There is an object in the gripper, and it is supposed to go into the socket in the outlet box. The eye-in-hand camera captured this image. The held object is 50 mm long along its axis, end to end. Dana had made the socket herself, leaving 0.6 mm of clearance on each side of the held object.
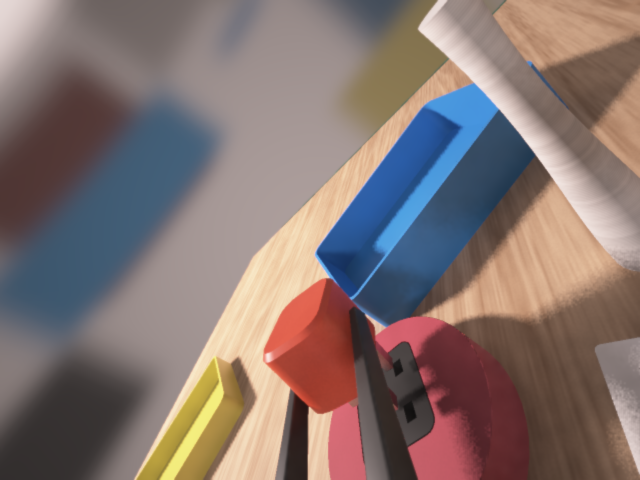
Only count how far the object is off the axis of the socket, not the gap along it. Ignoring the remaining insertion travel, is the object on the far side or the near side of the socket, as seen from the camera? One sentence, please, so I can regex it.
It is on the near side.

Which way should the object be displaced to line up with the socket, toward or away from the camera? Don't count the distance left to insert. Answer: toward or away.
away

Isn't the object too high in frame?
No

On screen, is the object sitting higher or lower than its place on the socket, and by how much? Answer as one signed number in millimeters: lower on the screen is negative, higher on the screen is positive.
-1 mm

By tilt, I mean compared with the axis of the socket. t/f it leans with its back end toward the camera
false

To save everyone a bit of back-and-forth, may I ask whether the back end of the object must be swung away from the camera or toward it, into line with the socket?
Toward

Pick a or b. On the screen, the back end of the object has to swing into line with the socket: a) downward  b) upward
a
